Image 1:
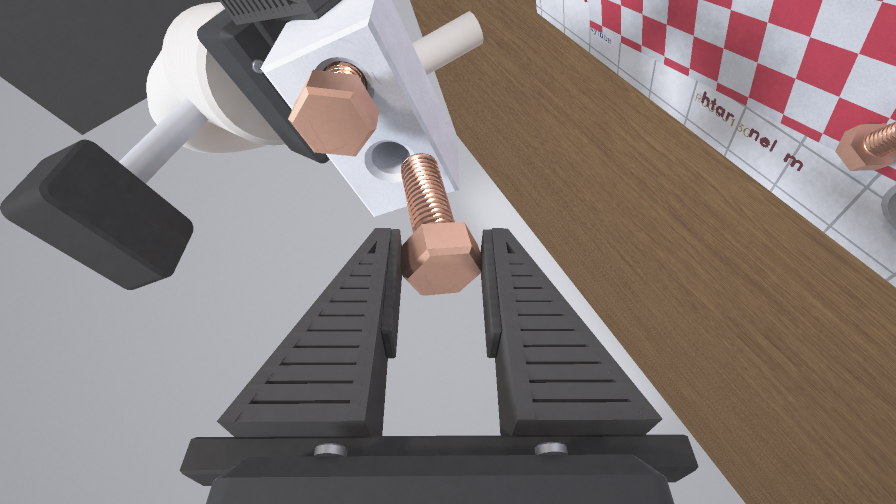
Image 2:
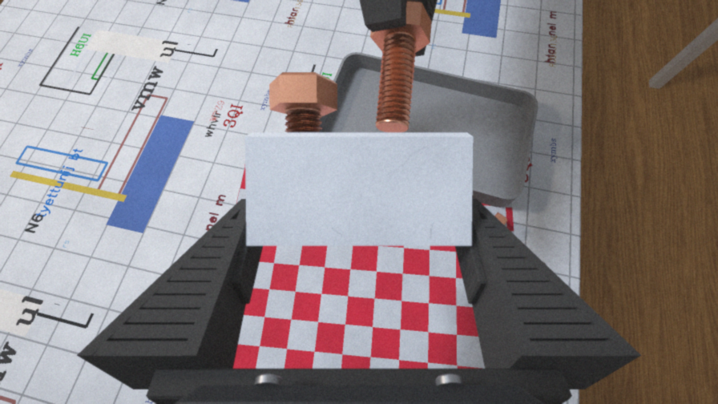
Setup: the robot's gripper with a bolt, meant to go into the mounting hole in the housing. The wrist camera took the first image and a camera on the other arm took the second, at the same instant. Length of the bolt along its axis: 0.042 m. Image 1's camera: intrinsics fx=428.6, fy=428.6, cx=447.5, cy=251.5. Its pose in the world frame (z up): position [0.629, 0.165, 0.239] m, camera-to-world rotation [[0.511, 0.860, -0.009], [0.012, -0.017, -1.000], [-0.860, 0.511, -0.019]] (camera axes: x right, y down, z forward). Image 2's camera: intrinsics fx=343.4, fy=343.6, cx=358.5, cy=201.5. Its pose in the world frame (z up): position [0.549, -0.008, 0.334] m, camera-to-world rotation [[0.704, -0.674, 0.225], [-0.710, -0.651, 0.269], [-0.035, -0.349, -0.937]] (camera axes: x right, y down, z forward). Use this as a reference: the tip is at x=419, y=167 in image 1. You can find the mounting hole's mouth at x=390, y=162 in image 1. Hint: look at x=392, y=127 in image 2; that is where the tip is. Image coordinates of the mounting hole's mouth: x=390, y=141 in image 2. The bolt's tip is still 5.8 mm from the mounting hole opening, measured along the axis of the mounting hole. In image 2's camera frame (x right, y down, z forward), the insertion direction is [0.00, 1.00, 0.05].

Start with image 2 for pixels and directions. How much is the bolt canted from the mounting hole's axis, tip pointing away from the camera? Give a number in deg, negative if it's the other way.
-10

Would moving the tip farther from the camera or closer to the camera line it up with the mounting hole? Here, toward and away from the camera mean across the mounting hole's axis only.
Closer

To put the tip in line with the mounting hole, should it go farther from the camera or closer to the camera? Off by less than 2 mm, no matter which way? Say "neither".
Closer

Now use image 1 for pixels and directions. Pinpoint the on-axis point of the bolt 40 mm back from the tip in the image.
x=444, y=269

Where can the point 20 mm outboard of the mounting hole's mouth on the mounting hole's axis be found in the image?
x=385, y=204

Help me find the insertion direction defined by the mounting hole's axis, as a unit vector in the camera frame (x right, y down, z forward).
[-0.01, -0.76, 0.65]

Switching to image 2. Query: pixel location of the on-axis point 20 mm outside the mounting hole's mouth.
x=390, y=77

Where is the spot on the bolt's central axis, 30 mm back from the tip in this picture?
x=399, y=47

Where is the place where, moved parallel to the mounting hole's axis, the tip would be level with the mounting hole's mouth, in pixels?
x=391, y=144

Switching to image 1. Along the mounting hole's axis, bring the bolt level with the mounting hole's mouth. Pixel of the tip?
x=419, y=156
